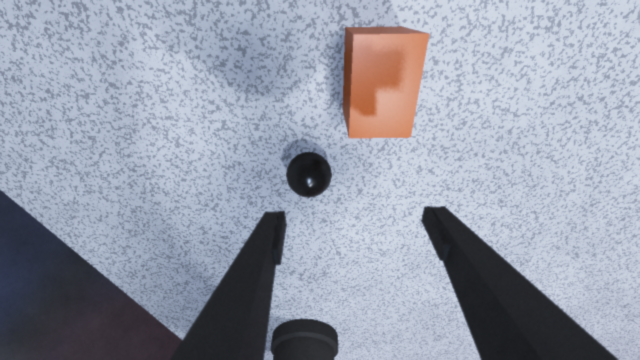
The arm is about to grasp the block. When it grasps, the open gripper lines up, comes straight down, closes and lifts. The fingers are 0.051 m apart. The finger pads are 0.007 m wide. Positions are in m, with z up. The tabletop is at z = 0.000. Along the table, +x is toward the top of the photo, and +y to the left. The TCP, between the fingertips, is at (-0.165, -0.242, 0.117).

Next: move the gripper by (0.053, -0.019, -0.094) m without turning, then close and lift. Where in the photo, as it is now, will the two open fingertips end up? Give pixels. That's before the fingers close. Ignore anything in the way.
(330, 36) and (421, 32)

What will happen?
It's held firmly, and lifts cleanly.
